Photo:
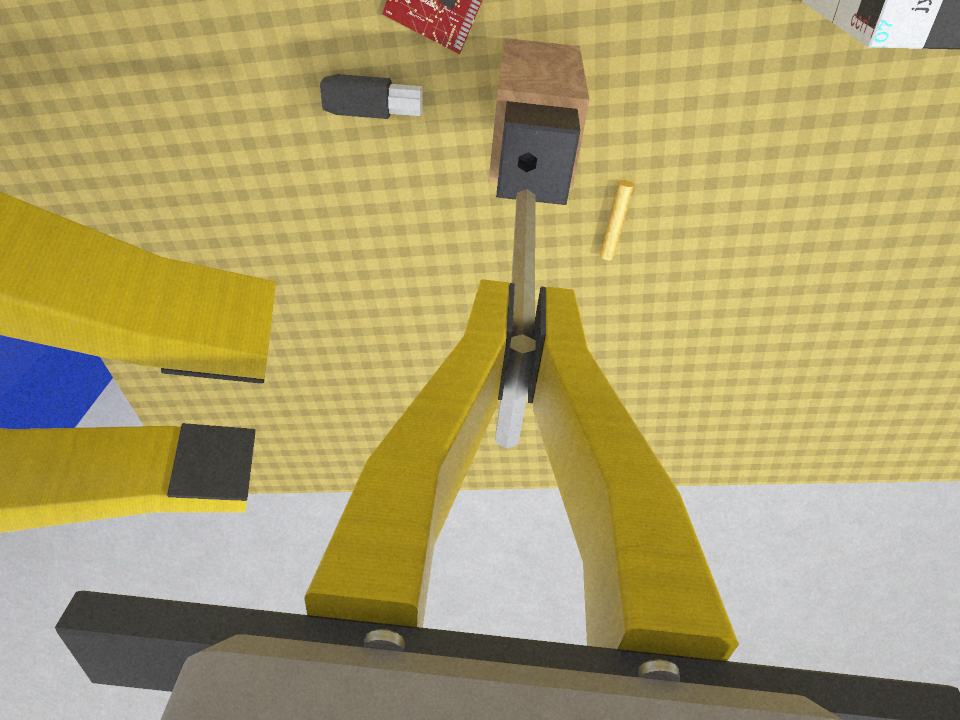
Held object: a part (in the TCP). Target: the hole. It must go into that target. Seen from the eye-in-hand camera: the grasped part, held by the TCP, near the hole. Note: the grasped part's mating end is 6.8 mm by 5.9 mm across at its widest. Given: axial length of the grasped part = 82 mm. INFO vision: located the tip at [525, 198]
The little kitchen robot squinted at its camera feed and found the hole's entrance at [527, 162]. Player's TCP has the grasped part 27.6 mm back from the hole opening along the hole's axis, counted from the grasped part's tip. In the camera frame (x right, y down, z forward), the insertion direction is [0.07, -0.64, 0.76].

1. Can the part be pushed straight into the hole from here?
Yes. It's lined up and straight, so slide it straight in.

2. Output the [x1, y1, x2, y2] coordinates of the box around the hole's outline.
[517, 152, 537, 172]

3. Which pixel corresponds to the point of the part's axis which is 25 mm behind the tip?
[524, 236]

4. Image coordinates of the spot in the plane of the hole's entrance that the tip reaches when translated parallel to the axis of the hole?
[526, 163]

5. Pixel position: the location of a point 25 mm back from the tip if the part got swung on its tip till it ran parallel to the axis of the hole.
[524, 236]
